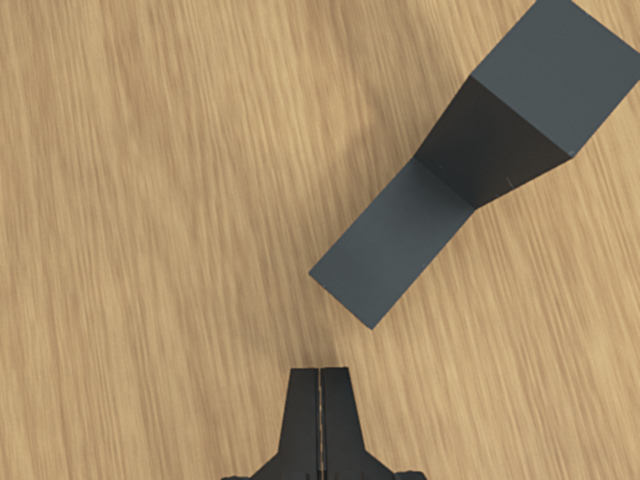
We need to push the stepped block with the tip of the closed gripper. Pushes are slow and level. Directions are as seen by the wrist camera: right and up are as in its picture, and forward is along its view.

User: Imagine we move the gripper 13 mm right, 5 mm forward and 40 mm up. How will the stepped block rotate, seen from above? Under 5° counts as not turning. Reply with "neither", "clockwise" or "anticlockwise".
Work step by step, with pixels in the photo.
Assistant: The push goes from (319, 378) to (358, 258).
In the photo, it goes mostly up.
The center of mass is at (458, 169). Projected to the push's height, it's at (439, 186).
The push's line passes left of the center of mass.
Pushing up, left of the center of mass, turns it clockwise.
Answer: clockwise
